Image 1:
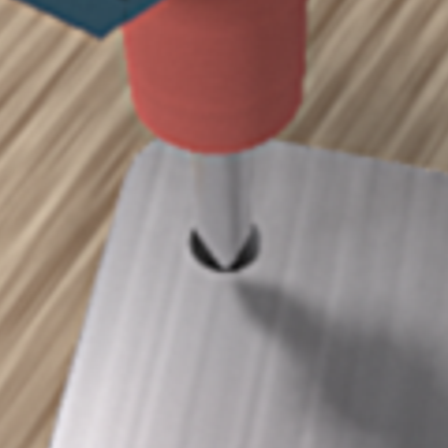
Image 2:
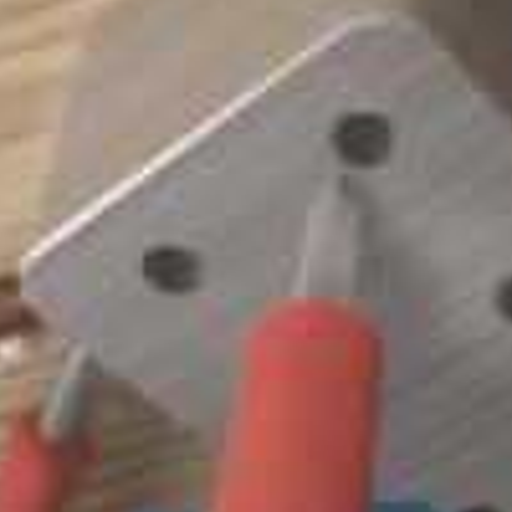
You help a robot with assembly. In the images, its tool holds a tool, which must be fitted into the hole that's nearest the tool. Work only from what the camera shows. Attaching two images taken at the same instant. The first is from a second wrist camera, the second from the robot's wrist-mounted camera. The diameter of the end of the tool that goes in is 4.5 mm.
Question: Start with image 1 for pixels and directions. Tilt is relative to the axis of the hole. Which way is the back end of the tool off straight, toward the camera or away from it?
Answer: Toward the camera, by 2°.

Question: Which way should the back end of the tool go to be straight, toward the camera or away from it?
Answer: Away from the camera, by 2°.

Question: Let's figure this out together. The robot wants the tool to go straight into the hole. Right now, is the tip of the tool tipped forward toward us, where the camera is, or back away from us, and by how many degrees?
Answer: Back away from us, 2 degrees.

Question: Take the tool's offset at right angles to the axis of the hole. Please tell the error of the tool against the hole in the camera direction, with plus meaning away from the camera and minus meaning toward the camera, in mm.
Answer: -3 mm

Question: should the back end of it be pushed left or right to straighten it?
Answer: right
